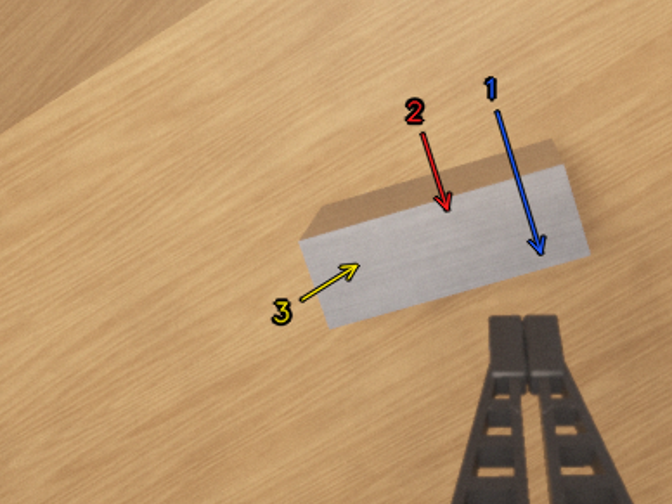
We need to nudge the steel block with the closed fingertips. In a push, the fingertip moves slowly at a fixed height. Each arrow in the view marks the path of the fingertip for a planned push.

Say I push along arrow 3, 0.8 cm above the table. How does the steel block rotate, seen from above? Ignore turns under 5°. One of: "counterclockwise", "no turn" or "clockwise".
no turn
